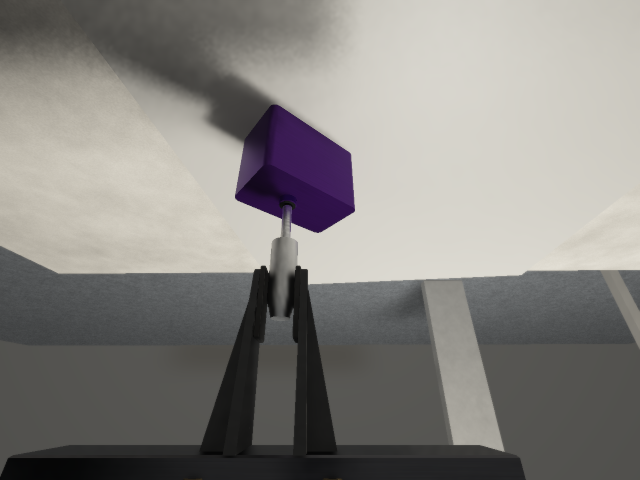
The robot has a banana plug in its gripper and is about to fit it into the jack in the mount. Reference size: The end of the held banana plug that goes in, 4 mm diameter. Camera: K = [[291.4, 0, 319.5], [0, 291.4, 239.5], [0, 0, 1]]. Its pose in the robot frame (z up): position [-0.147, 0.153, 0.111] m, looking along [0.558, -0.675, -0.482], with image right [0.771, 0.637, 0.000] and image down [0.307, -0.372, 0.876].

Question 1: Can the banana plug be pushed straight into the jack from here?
Yes. It's lined up and straight, so push it straight in.
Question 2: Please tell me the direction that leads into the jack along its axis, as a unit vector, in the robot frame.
[0.00, 0.00, -1.00]
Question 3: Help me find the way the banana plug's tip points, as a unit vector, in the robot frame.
[0.00, 0.00, -1.00]
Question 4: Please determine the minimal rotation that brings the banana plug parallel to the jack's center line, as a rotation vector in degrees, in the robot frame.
[0, 0, 0]
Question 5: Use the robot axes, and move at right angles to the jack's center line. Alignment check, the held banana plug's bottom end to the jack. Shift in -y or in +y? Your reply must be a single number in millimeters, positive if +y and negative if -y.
0
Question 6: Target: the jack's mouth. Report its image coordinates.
x=287, y=205
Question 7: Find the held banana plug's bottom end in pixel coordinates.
x=287, y=206
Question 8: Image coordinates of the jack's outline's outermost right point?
x=292, y=206
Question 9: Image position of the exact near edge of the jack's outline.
x=287, y=202
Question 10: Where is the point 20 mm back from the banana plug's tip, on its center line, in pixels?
x=284, y=247
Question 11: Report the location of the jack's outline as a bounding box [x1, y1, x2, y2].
[282, 202, 292, 208]
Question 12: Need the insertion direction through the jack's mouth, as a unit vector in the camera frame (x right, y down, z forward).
[0.00, -0.88, 0.48]
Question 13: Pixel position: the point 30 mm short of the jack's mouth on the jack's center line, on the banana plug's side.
x=283, y=270
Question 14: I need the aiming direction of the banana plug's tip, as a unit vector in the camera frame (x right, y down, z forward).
[0.00, -0.88, 0.48]
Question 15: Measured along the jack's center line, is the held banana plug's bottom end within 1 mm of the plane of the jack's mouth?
Yes
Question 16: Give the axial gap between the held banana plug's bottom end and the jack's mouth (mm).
0 mm
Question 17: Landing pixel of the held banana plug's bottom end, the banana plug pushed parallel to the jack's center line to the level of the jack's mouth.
x=287, y=205
